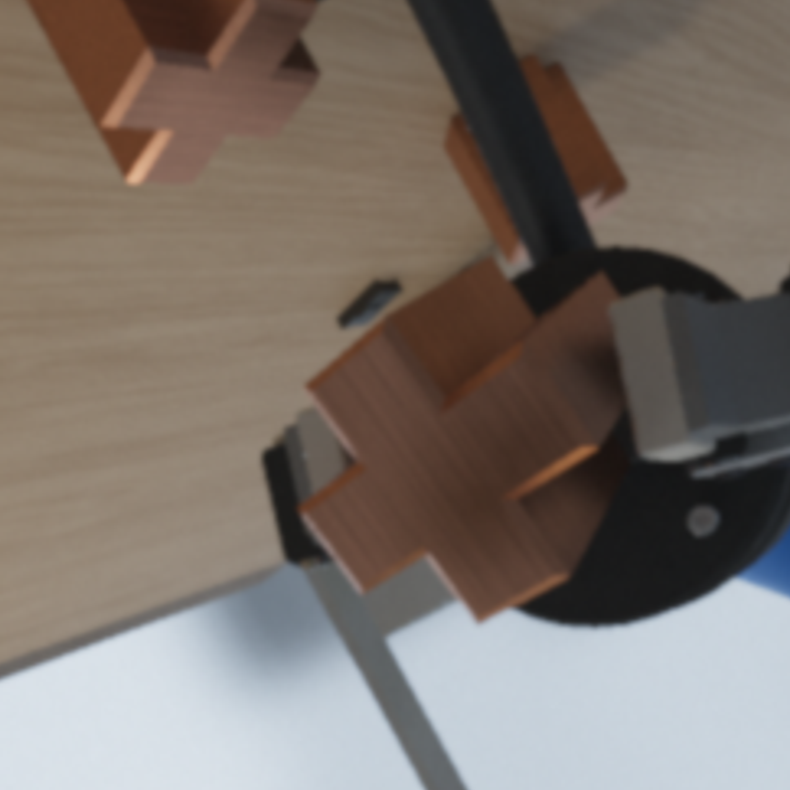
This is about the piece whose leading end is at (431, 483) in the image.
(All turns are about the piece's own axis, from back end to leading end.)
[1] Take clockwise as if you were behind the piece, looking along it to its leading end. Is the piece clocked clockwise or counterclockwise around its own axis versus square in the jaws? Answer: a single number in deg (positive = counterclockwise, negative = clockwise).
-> -18

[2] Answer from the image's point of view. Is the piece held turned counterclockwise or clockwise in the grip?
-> counterclockwise
